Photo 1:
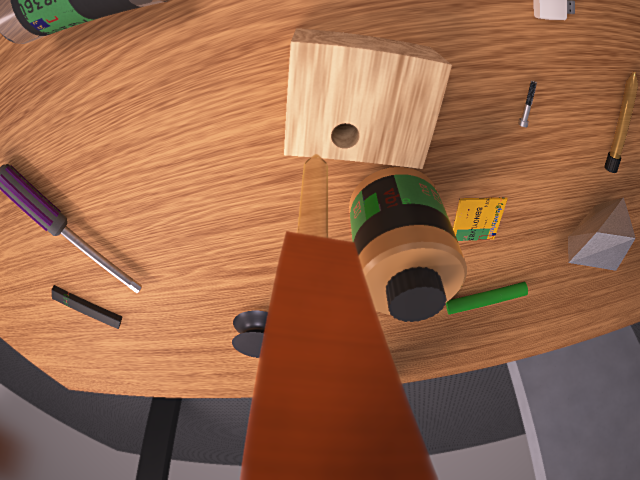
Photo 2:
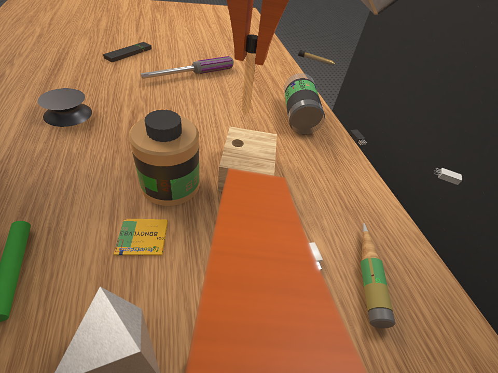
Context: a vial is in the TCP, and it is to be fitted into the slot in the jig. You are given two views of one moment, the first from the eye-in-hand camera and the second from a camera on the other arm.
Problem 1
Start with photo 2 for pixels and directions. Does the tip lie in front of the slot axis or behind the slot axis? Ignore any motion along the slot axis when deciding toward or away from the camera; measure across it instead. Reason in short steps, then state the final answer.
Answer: Photo 2: tip at (245, 114), slot at (237, 143)
Photo 1: tip at (316, 156), slot at (345, 136)
Let g be the gap along the axis, d the offset away from photo 2's camera, and s the offset to the right in photo 2
s ≈ 4.0 mm
In photo 2 it looks 28.1 mm out along the axis: 0.78 g + 0.62 d - 0.01 s = 28.1
In photo 1 it looks -11.5 mm across the axis (right is positive): -0.98 d + 0.2 s = -11.5
Solving: g = 26.1 mm, d = 12.6 mm
Answer: Behind
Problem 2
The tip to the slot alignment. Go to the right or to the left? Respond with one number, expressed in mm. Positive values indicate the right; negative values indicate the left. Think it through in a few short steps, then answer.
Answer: Tip at (245, 114), slot at (237, 143)
Gap along the axis ≈ 26.0 mm
Pushed straight in, it lands at (242, 136)
Its miss has a component of 3.9 px to the right
Scale that way ≈ 0.97 px/mm
Offset = 3.9 / 0.97 = 4.0 mm
Answer: -4.0
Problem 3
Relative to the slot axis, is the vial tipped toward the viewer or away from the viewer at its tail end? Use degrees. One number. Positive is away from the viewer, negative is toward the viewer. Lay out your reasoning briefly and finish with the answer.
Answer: If it were straight, the vial would be seen about 57° from end-on
It's seen about 58° from end-on
Its tail end leans 58 - 57 = 1° away from the viewer, so its tip points toward the viewer
Answer: +1
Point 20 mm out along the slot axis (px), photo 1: (348, 159)
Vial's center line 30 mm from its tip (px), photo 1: (313, 208)
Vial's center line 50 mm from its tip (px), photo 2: (250, 64)
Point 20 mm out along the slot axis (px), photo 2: (239, 126)
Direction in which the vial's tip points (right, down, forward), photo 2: [-0.11, 0.69, 0.72]
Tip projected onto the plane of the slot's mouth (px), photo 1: (316, 126)
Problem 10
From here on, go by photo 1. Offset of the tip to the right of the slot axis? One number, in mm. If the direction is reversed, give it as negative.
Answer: -12.0
